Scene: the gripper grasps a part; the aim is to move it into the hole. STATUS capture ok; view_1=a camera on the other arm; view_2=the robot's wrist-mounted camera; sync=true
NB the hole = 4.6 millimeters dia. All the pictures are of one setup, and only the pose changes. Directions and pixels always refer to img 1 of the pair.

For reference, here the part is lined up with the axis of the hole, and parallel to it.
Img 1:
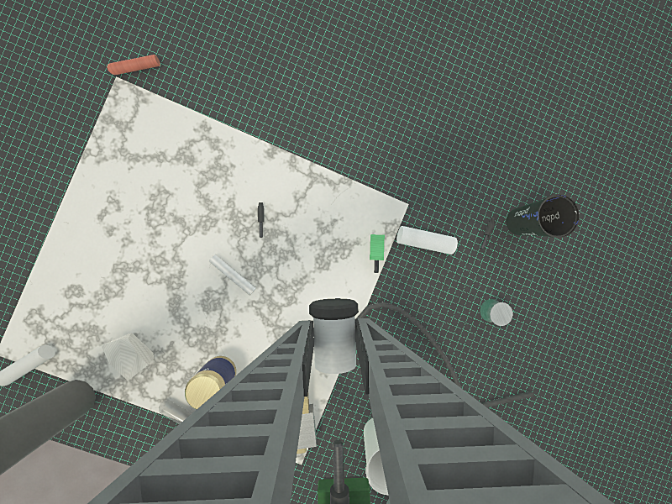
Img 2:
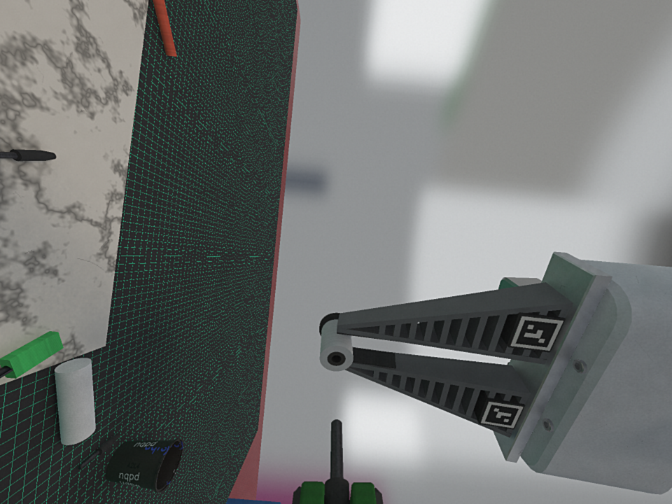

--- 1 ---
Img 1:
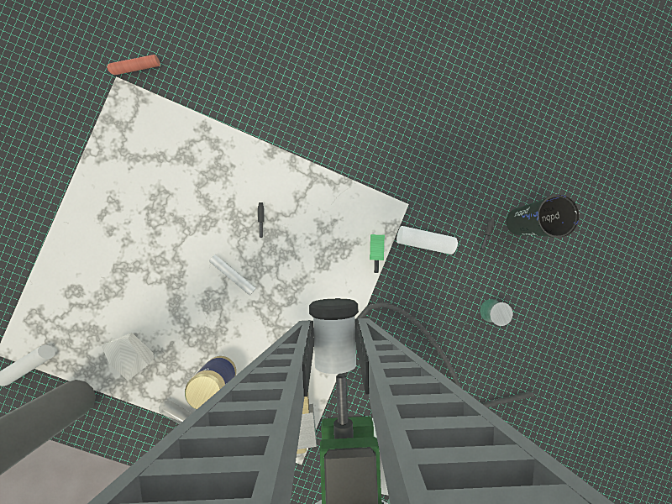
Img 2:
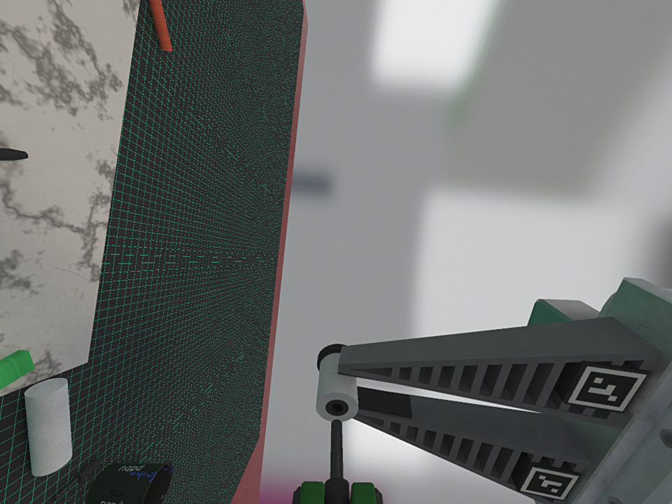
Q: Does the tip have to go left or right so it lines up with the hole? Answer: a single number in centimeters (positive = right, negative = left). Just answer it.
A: -0.20

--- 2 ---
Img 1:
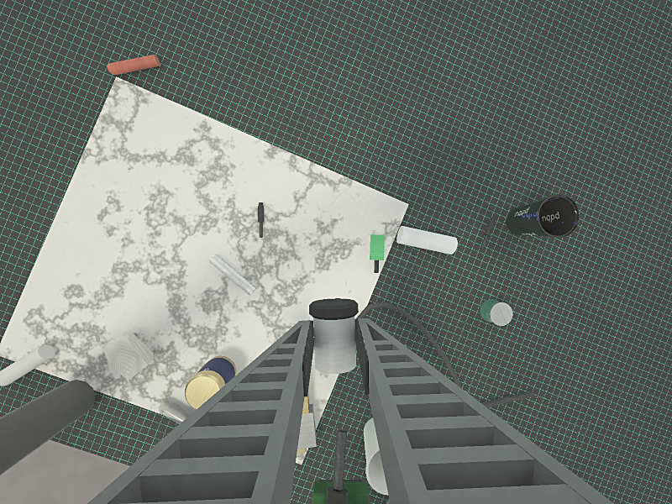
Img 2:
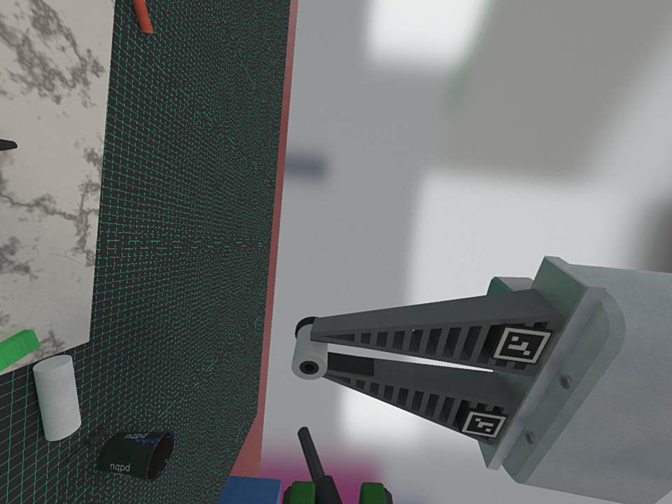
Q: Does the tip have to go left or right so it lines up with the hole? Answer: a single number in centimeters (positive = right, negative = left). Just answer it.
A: -0.17

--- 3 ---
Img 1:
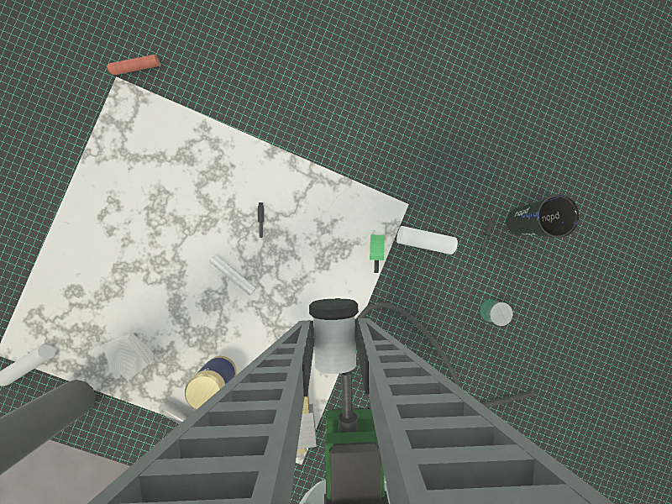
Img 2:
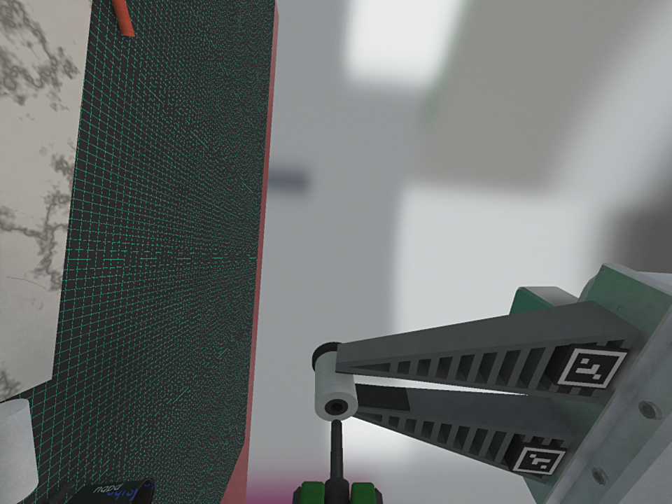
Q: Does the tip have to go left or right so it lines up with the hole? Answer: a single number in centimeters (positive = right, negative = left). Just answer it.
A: -0.41
